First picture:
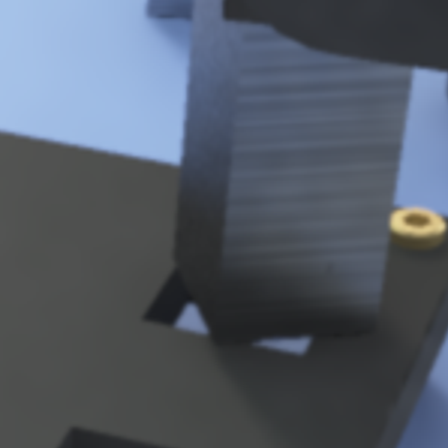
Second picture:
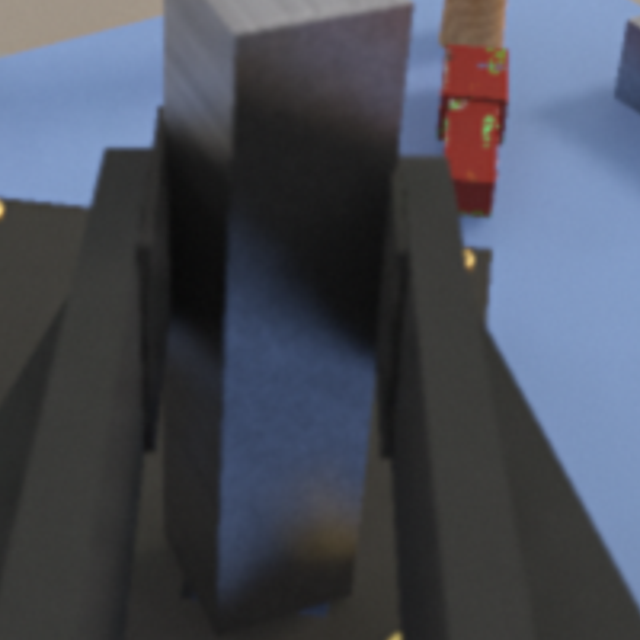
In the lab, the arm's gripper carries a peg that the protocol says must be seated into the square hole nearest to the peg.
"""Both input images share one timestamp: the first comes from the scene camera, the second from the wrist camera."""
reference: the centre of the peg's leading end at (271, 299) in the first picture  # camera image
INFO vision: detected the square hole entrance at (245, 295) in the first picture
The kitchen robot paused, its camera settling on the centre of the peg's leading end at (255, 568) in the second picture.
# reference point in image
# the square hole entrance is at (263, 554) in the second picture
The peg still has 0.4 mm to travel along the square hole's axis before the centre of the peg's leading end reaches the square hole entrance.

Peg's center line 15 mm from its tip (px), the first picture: (287, 159)
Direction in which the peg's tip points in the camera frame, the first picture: [-0.05, 0.78, 0.62]
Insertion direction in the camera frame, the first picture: [-0.02, 0.78, 0.63]
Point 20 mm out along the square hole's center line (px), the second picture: (268, 419)
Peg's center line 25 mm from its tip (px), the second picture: (264, 400)
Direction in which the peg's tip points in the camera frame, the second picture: [-0.04, 0.78, 0.62]
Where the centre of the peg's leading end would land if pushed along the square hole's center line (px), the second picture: (255, 571)
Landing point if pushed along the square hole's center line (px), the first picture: (271, 303)
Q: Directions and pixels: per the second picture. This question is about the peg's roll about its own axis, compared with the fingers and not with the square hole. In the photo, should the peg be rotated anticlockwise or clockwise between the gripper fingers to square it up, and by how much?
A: It should be rotated 24° clockwise between the fingers.
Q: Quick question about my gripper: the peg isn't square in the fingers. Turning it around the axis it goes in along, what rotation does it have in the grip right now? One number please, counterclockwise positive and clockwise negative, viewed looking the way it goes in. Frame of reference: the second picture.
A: 24°
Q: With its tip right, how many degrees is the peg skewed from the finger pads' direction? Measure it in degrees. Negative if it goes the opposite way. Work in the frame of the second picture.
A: -1
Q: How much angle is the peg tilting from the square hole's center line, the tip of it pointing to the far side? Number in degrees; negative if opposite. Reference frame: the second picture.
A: 1
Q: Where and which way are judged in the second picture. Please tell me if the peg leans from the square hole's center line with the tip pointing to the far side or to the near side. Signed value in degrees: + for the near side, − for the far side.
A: -1
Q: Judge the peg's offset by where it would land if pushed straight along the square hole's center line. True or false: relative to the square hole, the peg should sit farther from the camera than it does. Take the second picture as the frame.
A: True
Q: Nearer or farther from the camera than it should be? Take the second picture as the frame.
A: nearer
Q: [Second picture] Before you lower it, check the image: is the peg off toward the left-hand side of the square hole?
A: Yes
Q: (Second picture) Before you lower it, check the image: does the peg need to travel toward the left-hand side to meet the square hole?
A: No
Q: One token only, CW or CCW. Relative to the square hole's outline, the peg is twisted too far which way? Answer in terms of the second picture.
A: CCW
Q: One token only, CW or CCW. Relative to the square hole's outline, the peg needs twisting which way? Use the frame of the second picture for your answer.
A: CW
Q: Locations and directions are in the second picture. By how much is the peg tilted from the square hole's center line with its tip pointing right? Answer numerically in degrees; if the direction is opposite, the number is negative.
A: -1
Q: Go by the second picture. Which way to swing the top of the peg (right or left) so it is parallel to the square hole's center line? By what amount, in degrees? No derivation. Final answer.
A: 1° left
